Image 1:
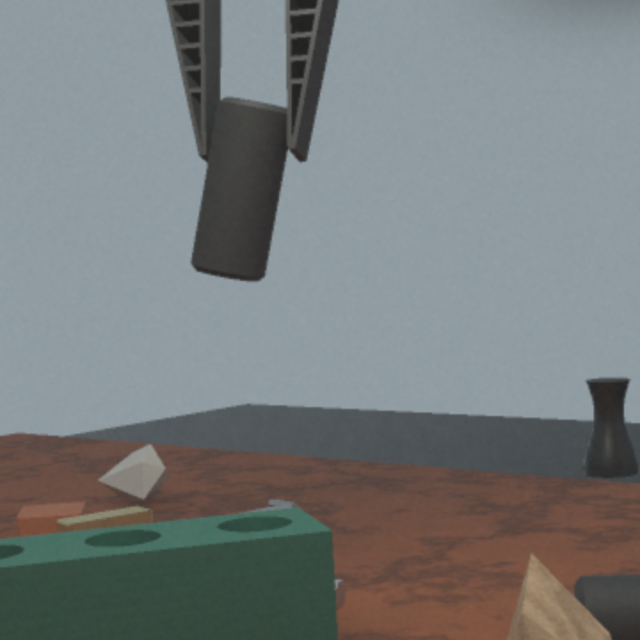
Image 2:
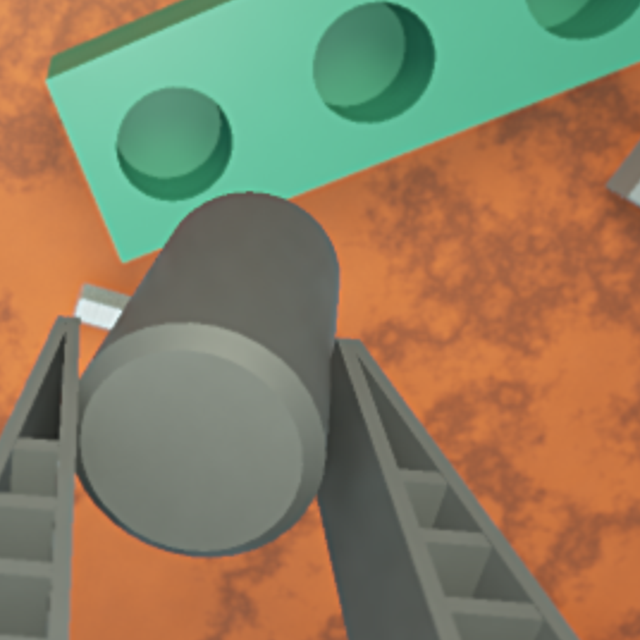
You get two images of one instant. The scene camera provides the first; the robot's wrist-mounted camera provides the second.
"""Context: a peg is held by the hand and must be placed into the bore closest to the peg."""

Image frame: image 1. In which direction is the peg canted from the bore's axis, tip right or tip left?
left
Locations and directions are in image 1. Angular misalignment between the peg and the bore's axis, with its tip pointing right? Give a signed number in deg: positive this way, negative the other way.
-14
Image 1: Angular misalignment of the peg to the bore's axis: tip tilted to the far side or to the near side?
far side
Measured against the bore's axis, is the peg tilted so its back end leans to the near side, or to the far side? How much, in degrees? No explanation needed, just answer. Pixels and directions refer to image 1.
near side, 3°
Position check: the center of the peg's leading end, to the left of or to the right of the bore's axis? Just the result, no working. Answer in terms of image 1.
left
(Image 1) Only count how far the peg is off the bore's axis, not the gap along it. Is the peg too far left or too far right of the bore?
left
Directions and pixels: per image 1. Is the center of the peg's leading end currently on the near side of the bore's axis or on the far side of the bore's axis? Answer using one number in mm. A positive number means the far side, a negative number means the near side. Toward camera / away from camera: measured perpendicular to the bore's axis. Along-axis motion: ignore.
2.3
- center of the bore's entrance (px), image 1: [254, 524]
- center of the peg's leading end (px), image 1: [226, 275]
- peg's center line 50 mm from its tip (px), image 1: [252, 128]
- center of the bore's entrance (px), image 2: [174, 145]
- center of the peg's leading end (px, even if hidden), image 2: [249, 273]
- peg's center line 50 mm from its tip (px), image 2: [200, 417]
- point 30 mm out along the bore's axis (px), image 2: [186, 176]
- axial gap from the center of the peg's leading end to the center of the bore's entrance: 85.6 mm
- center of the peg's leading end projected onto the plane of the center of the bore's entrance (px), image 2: [194, 151]
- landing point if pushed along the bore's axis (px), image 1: [242, 523]
